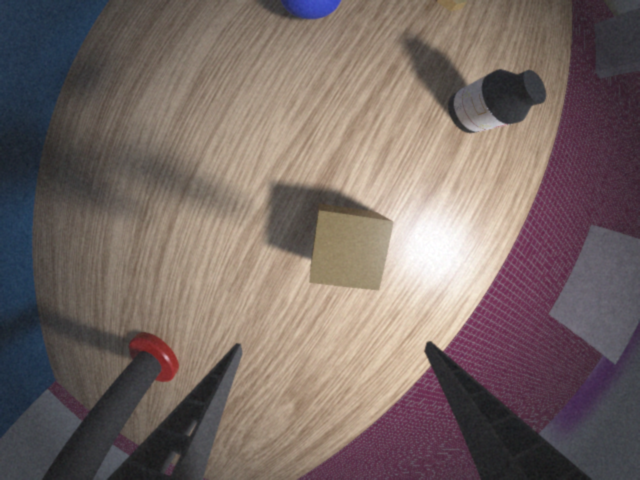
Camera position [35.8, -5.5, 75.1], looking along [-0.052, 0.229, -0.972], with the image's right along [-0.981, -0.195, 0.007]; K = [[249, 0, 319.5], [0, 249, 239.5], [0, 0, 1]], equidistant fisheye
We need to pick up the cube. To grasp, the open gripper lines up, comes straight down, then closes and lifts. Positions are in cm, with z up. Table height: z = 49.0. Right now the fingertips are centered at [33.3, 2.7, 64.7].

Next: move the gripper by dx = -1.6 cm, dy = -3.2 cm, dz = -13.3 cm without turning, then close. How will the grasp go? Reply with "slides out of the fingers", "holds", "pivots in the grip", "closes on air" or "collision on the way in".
holds

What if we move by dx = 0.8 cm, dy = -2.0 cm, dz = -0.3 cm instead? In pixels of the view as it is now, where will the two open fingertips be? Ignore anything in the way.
[230, 312] and [424, 312]

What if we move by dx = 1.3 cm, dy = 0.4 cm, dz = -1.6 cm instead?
[228, 332] and [395, 334]
